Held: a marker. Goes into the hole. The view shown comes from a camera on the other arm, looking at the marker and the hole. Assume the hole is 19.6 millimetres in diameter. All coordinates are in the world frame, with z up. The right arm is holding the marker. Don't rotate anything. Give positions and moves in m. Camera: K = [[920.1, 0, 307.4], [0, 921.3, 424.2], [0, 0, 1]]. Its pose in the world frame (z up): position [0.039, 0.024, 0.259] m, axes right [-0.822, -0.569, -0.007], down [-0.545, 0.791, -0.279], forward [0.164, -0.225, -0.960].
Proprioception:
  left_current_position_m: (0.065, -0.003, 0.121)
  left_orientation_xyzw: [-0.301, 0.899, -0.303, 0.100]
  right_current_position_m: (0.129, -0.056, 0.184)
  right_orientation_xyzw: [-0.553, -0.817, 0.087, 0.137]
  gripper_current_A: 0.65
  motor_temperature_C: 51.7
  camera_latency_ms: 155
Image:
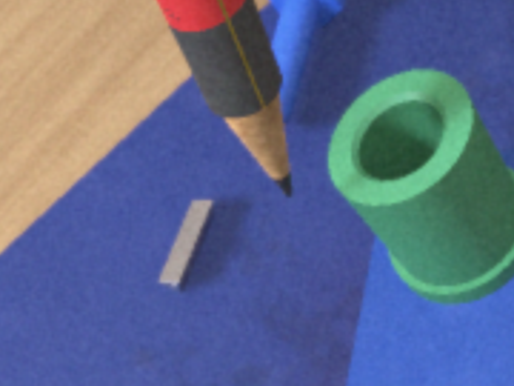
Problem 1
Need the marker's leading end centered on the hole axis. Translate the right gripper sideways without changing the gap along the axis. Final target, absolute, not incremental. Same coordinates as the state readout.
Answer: (0.123, -0.079, 0.192)
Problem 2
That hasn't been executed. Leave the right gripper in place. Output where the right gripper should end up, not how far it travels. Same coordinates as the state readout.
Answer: (0.129, -0.056, 0.184)
